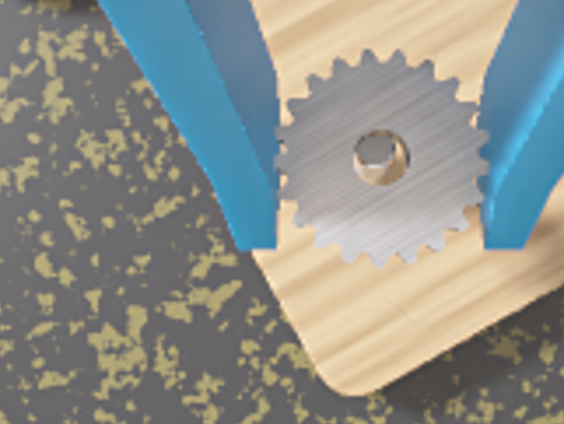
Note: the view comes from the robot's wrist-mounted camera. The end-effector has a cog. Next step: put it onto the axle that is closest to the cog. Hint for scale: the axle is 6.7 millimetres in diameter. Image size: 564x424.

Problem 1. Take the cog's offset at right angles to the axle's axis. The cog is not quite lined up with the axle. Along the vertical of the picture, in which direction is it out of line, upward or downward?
Downward
